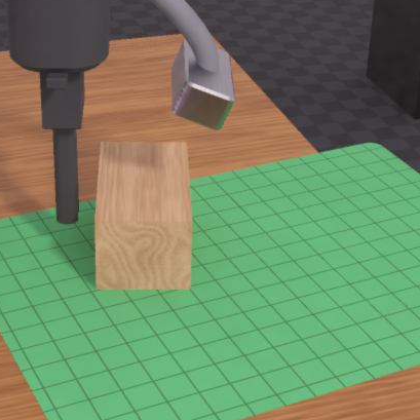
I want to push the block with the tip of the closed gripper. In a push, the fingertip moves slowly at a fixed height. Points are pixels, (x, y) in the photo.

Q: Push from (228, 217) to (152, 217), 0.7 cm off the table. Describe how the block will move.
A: It slides, and turns counterclockwise by about 20° (seen from above).
